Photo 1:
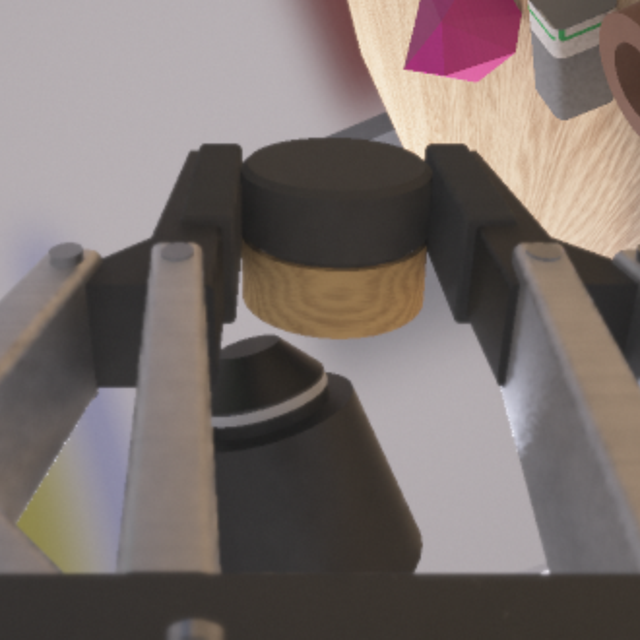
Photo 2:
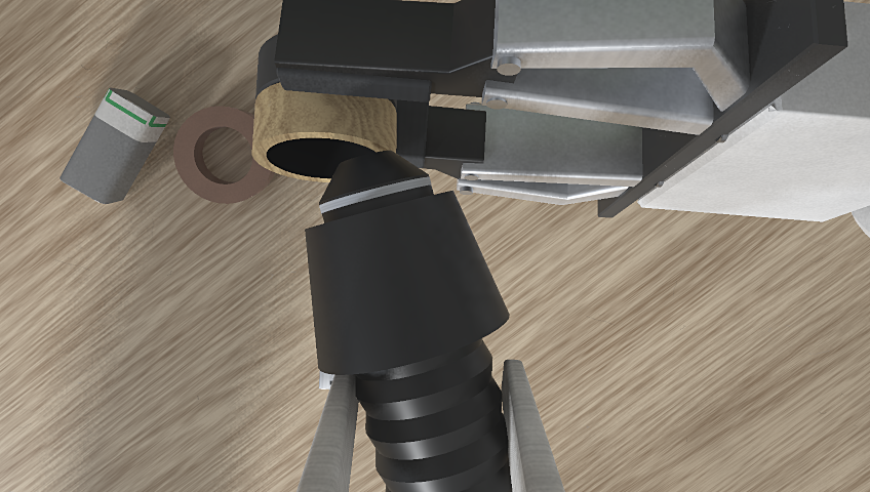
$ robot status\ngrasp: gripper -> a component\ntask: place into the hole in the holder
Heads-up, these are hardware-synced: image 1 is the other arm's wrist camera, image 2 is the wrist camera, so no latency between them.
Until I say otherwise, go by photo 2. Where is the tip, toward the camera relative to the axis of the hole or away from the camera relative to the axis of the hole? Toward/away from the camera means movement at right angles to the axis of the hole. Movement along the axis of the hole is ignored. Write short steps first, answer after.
Photo 2: tip at (365, 157), hole at (325, 160)
Photo 1: tip at (247, 346), hole at (332, 292)
Let g be the gap along the axis, d the offset away from photo 2's camera, and s the offset to the right in photo 2
s ≈ 9.5 mm
In photo 2 it looks -1.2 mm out along the axis: 0.94 g + 0.35 d - 0.01 s = -1.2
In photo 1 it looks -15.5 mm across the axis (right is positive): 0.98 d + 0.2 s = -15.5
Solving: g = 5.4 mm, d = -17.8 mm
Answer: Toward

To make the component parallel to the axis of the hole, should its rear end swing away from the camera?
No

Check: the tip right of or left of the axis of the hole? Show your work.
Tip at (365, 157), hole at (325, 160)
Gap along the axis ≈ 5.4 mm
Pushed straight in, it lands at (366, 135)
Its miss has a component of 39.9 px right
Scale that way ≈ 4.2 px/mm
Offset = 39.9 / 4.2 = 9.5 mm
Answer: Right

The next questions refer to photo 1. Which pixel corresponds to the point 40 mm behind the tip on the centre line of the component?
(301, 547)

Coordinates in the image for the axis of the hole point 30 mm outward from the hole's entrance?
(328, 419)

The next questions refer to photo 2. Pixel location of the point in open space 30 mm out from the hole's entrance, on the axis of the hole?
(321, 276)

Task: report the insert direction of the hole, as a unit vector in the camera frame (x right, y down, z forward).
[0.00, -0.98, 0.21]

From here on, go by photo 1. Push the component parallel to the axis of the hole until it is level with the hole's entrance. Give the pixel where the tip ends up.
(247, 320)
